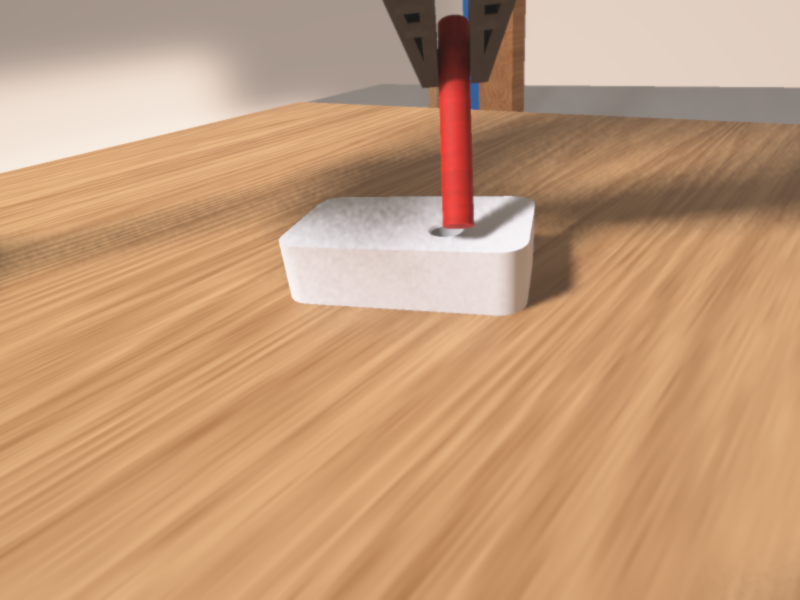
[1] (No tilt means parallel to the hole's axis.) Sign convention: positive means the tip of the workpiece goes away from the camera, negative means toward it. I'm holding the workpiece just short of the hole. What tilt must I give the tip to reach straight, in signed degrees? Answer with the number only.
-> 32.2
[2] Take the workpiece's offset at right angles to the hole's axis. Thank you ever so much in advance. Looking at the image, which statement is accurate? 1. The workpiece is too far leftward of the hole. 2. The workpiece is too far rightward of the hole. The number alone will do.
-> 2
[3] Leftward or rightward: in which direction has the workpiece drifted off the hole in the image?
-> Rightward
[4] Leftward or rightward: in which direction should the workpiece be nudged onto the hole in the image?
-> Leftward
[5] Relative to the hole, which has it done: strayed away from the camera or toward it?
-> toward
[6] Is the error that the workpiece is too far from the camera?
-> No
